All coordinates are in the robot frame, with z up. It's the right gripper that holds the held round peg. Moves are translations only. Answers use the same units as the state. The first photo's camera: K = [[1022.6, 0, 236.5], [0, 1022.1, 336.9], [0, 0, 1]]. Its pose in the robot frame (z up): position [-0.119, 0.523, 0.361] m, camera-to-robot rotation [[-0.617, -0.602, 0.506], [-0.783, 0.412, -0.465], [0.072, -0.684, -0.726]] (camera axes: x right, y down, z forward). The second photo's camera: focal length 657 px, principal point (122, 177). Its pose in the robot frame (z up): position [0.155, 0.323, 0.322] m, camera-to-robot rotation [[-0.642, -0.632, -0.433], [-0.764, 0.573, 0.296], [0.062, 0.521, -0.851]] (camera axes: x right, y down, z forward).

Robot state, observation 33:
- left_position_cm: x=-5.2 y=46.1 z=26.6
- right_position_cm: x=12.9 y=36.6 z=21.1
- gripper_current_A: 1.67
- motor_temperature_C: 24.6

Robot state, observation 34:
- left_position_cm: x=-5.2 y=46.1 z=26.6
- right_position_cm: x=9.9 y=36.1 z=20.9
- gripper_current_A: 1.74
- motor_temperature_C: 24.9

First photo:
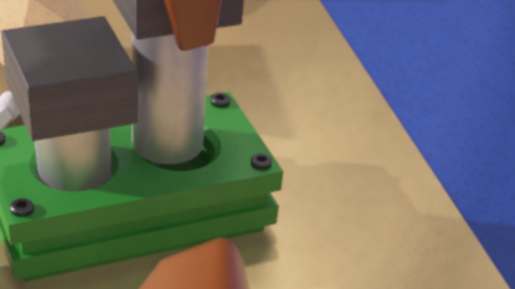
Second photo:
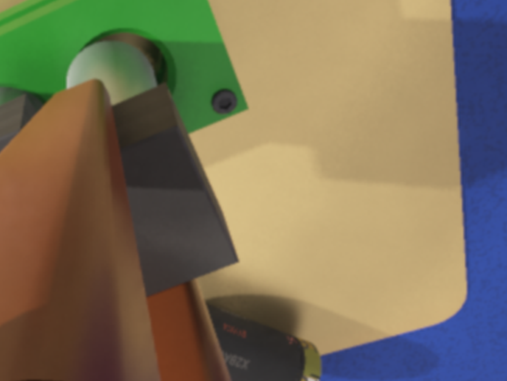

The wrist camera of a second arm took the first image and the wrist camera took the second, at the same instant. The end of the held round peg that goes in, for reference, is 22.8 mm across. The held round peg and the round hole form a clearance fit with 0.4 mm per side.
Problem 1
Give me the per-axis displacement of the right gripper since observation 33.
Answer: x=-3.0 y=-0.5 z=-0.2
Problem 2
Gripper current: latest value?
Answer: 1.74 A
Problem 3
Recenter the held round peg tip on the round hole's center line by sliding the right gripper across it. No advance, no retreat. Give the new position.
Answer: x=9.7 y=35.8 z=20.9
